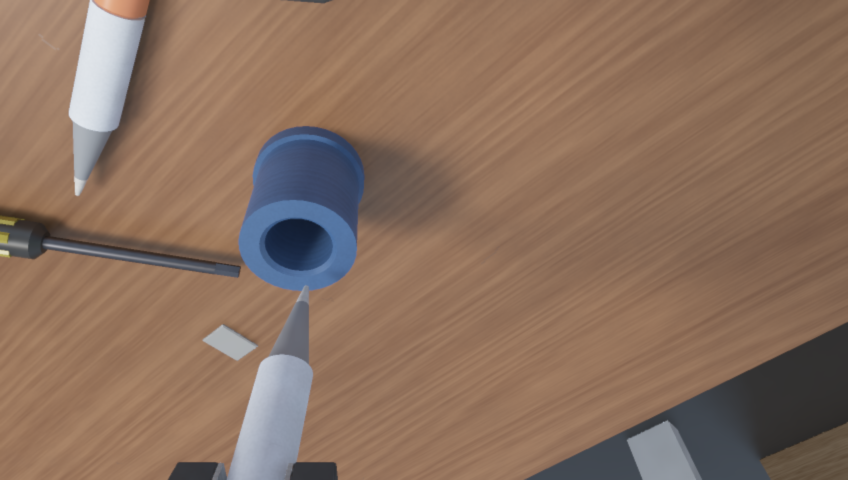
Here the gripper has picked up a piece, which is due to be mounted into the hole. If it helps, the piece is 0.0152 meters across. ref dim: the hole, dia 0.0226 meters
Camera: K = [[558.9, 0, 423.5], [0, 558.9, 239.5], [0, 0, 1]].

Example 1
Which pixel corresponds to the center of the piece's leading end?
(306, 287)

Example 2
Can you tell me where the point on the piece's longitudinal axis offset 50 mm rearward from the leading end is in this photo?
(275, 417)

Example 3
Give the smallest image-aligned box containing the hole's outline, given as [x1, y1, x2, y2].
[264, 221, 332, 273]

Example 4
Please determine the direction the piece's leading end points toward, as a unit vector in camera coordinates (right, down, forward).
[0.00, -0.62, 0.78]

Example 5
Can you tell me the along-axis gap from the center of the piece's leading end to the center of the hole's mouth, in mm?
8.3 mm

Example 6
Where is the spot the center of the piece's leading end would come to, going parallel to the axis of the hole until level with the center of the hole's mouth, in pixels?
(308, 270)

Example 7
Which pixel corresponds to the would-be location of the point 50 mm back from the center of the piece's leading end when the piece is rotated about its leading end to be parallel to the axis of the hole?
(289, 415)

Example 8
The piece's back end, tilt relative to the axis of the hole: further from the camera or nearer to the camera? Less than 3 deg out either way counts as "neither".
neither

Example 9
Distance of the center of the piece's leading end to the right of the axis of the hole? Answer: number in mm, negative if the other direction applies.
4.5

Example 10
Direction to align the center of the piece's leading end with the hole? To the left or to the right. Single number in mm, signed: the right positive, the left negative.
-4.5

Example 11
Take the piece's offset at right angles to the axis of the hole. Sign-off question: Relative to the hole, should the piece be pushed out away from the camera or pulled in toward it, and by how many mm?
In toward the camera, 9.3 mm

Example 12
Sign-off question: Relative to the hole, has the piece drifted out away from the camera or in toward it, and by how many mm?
Out away from the camera, 9.3 mm

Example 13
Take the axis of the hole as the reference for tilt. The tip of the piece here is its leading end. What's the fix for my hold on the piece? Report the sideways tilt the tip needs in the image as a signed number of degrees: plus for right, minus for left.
-4°

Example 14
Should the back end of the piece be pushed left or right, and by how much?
Right, 4°
